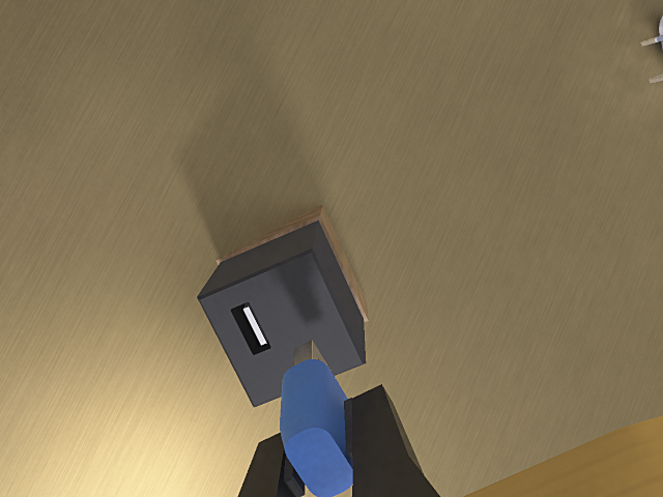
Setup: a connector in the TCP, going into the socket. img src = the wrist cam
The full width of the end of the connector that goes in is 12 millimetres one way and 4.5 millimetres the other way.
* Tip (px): x=316, y=366
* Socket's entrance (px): x=250, y=328
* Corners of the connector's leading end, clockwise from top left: x=293, y=348, x=312, y=339, x=339, y=383, x=320, y=393
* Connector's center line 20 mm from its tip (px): x=318, y=416
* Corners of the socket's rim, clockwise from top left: x=229, y=309, x=248, y=301, x=271, y=348, x=253, y=355
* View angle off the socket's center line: 23°
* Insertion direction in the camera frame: [0.03, -0.25, 0.97]
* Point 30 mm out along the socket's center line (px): x=228, y=388
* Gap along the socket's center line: 12 mm
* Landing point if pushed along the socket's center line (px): x=319, y=344
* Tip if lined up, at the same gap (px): x=243, y=349
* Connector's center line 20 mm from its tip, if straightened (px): x=311, y=412
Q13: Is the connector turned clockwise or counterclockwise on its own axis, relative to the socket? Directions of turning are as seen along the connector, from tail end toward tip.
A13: Counterclockwise
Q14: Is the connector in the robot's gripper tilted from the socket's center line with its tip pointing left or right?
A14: Left
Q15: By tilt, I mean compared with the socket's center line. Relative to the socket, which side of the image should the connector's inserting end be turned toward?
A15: Right
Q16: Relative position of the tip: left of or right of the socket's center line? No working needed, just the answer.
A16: Right
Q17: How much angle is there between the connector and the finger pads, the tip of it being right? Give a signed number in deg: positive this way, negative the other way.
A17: -2
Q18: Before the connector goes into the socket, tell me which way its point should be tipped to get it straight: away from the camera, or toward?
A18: Away
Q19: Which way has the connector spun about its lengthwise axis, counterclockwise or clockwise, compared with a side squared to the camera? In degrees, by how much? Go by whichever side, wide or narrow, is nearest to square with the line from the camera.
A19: 27° counterclockwise
